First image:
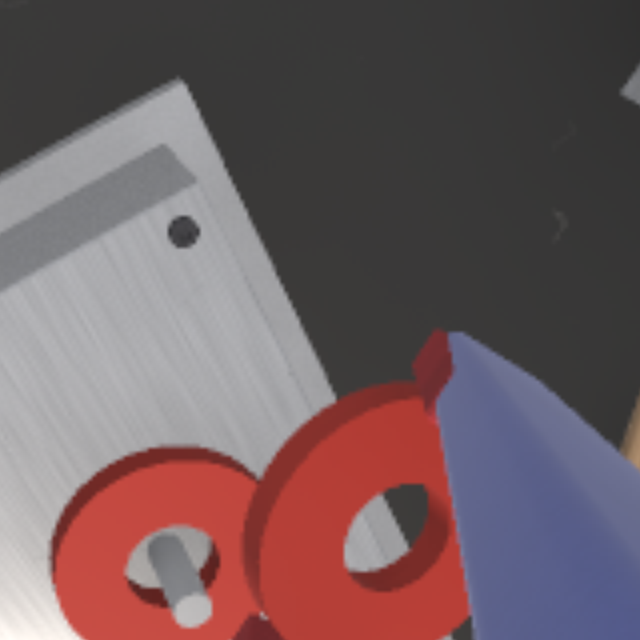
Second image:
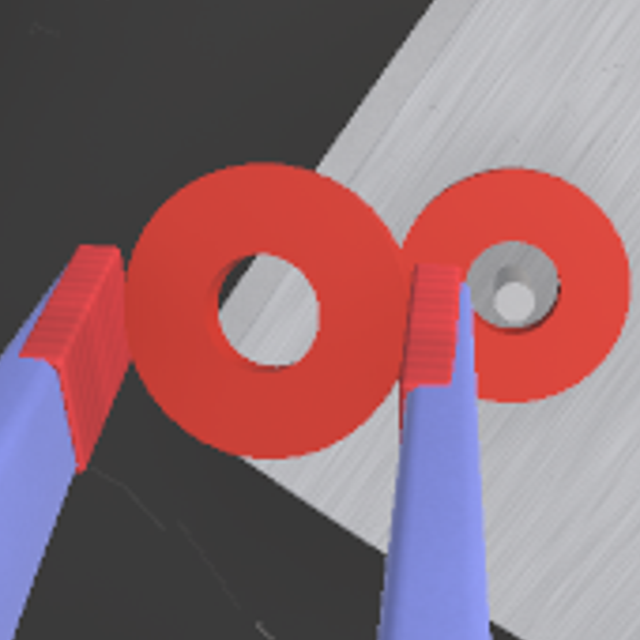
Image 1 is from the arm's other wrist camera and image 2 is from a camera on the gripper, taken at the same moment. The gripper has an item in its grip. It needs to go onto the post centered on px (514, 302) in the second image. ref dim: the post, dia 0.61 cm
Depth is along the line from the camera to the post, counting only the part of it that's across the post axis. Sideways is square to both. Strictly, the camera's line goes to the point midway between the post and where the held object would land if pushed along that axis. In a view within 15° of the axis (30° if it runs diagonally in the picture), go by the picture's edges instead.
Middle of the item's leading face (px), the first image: [377, 519]
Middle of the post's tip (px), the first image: [193, 611]
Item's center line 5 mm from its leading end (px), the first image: [396, 536]
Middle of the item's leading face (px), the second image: [272, 309]
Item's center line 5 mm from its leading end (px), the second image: [262, 313]
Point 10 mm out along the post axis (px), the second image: [516, 314]
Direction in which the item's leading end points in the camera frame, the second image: [0.08, 0.02, 1.00]
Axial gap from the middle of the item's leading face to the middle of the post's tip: 23.7 mm
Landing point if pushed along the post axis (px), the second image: [299, 280]
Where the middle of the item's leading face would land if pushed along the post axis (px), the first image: [316, 438]
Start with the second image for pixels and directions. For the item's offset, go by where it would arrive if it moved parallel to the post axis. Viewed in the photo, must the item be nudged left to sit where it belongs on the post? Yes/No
No
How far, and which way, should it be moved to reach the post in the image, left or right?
32.9 mm right
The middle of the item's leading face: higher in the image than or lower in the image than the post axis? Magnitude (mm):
3.2 mm higher
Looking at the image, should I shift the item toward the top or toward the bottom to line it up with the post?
Shift it toward the bottom of the image.
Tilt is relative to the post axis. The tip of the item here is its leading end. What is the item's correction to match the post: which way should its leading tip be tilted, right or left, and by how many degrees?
Left, 5.3 degrees
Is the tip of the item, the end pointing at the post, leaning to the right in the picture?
Yes
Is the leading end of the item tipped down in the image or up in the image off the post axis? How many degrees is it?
4.0 degrees down
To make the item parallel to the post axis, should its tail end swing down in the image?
Yes
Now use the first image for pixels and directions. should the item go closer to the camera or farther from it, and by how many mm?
farther from the camera, 16.1 mm
